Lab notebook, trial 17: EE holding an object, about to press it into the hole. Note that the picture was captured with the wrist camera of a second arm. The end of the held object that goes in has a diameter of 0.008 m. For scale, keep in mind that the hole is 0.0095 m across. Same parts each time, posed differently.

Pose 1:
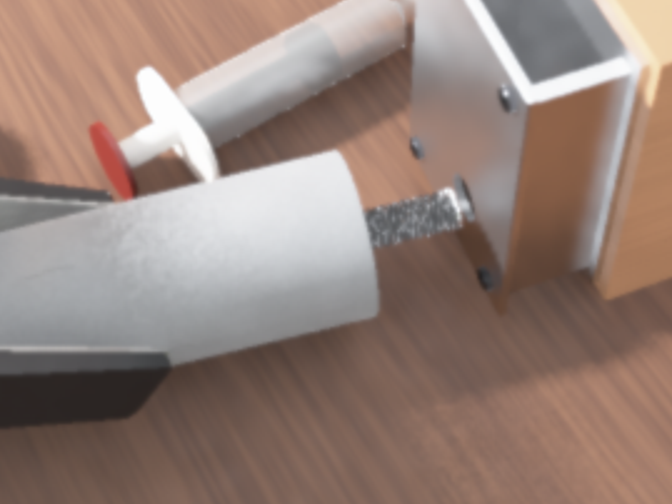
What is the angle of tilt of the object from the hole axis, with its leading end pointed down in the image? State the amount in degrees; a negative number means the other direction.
4
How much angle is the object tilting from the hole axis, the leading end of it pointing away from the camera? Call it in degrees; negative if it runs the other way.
-3
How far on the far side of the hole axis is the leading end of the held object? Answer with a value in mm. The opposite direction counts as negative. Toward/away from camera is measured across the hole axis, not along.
-0.9
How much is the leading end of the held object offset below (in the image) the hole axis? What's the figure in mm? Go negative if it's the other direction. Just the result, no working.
1.4

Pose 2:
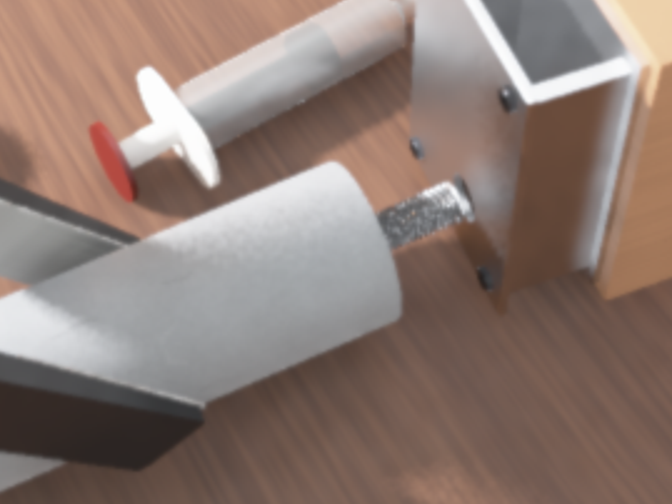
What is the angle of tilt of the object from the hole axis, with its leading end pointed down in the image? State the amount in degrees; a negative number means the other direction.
-4
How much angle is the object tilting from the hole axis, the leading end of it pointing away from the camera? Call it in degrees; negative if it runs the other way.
3
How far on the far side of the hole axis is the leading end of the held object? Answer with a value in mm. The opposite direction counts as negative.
-0.5
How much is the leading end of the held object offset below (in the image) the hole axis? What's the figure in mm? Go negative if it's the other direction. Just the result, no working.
0.2

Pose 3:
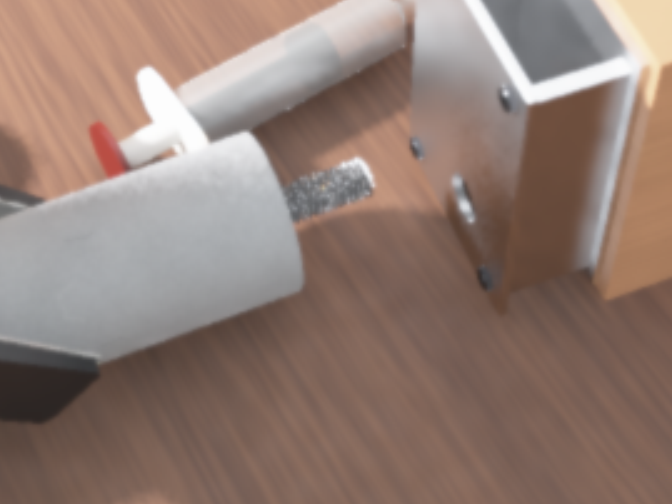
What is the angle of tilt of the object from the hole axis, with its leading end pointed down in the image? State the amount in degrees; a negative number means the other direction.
-2
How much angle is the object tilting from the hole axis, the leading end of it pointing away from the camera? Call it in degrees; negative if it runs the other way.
2
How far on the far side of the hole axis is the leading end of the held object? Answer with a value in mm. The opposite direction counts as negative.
5.1
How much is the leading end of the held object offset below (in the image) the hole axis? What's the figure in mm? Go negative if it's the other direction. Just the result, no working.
-9.2

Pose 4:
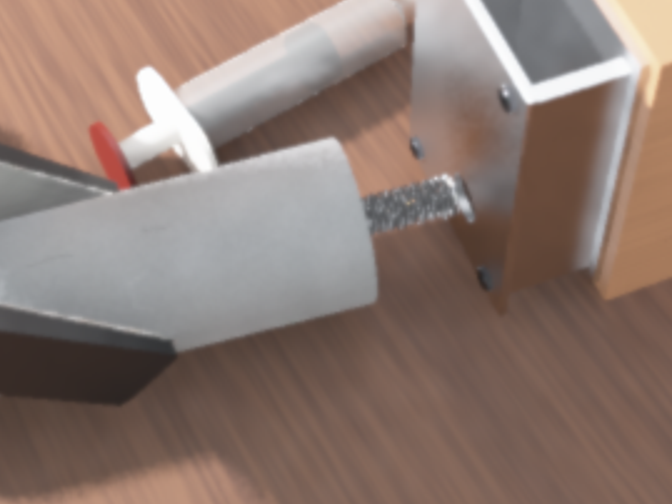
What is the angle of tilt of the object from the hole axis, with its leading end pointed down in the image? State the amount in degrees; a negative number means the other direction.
4
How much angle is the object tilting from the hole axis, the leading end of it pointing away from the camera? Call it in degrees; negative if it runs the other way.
-3
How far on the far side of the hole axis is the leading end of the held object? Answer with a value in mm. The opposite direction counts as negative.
-0.7
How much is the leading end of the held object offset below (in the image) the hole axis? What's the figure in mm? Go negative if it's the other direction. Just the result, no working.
-1.1
